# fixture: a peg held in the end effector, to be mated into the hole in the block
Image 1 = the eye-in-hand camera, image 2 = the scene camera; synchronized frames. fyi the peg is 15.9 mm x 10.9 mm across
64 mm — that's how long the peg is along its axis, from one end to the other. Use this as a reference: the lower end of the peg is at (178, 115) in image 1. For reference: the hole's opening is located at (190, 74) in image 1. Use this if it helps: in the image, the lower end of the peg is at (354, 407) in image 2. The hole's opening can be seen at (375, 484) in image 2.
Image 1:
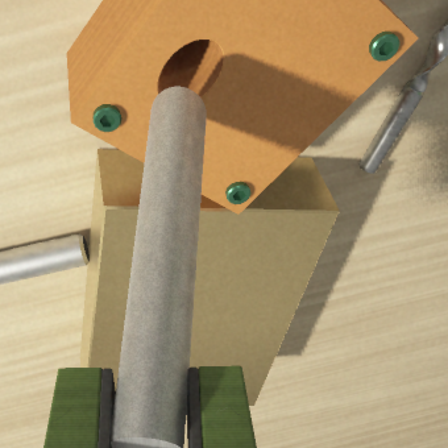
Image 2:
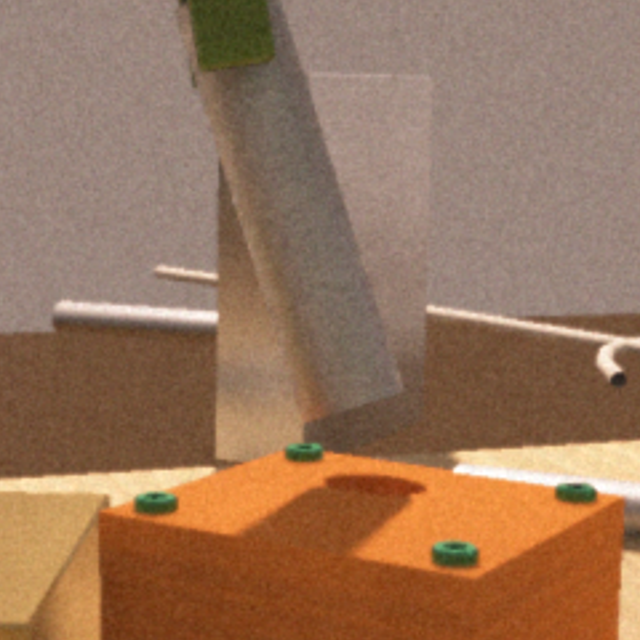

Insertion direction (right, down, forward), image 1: [-0.15, -0.69, 0.71]
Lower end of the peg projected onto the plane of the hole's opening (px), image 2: (352, 477)

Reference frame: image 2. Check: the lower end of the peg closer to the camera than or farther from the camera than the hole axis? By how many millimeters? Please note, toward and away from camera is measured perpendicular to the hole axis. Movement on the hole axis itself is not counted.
Farther, 3.7 mm

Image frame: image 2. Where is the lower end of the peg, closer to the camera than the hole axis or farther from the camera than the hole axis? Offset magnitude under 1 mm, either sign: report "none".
Farther
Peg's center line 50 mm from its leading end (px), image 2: (253, 87)
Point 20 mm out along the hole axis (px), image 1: (209, 127)
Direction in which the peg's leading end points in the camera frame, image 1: [0.08, -0.87, 0.48]
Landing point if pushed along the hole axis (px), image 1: (170, 87)
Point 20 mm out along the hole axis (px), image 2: (378, 350)

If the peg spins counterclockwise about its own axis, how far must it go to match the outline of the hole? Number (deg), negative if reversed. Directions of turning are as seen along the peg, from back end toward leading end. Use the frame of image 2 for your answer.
-38

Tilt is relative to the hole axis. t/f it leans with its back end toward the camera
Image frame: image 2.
false

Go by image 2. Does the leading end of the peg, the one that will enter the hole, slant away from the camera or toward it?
toward

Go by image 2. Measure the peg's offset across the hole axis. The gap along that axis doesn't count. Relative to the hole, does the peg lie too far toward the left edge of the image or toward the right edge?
It lies too far toward the left edge.

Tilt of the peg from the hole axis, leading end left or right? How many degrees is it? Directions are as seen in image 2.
Right, 19 degrees

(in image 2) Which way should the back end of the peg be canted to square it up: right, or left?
It should be canted right.

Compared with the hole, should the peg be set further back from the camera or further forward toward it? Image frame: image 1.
Further forward

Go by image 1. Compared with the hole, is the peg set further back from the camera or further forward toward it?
Further back

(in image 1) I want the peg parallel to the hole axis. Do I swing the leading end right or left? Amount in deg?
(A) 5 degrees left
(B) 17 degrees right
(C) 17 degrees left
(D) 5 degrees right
C

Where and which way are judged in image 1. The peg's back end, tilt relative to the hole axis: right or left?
Left

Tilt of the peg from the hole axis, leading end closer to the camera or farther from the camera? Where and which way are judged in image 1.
Closer

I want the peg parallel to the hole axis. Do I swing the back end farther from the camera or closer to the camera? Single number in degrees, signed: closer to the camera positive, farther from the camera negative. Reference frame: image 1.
13
